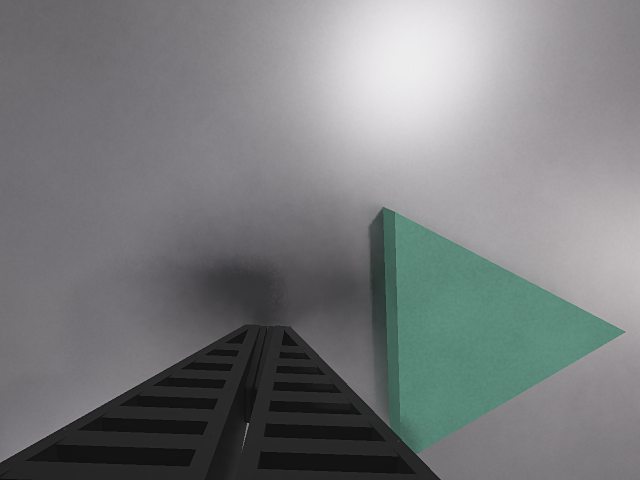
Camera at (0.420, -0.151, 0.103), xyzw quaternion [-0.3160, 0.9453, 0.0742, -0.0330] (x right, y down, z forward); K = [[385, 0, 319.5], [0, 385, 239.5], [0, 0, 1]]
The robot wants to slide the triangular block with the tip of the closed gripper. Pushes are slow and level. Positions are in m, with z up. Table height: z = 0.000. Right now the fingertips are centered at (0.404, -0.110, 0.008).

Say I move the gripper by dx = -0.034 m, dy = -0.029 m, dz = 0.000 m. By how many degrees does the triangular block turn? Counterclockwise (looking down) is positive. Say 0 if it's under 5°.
0
